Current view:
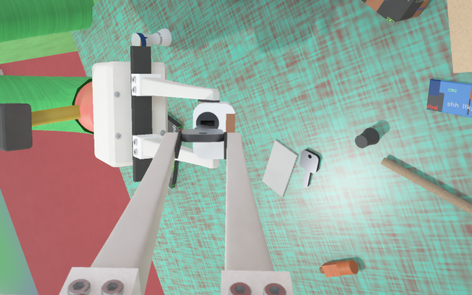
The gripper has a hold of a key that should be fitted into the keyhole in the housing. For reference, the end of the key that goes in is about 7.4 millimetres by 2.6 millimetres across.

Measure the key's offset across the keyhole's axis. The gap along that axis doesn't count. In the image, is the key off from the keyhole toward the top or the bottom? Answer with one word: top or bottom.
bottom
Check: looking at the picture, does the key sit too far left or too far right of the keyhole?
Too far left
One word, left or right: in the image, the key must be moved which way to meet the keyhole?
right
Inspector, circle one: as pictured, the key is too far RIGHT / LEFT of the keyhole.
Left
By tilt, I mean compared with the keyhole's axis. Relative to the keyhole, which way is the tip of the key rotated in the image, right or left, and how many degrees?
Left, 4 degrees
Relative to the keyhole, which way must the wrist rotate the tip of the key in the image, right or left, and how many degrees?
Right, 4 degrees
